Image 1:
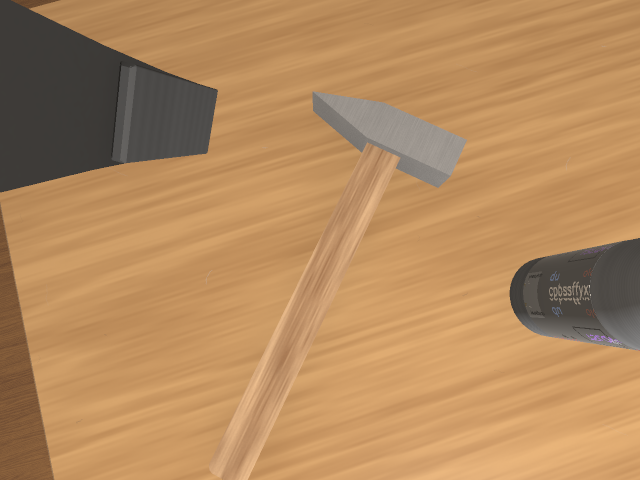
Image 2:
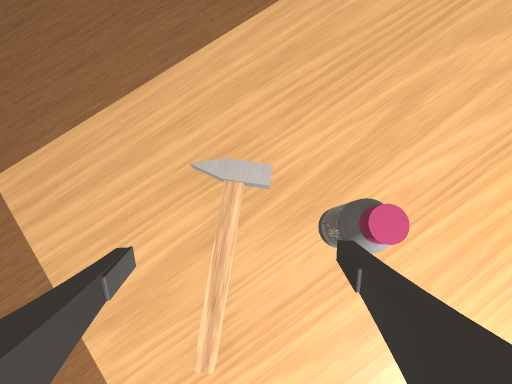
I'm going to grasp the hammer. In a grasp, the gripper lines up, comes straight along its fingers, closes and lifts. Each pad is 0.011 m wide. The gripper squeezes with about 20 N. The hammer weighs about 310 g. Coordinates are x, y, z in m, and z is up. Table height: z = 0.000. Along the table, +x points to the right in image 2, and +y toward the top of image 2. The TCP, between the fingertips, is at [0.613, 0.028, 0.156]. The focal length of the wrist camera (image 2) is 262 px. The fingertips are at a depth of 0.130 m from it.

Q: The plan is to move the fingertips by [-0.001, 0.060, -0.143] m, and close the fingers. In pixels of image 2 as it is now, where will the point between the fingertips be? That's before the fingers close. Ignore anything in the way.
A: [245, 185]

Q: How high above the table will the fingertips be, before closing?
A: 0.013 m

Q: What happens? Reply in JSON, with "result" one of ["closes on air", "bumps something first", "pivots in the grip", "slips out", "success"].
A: {"result": "success"}
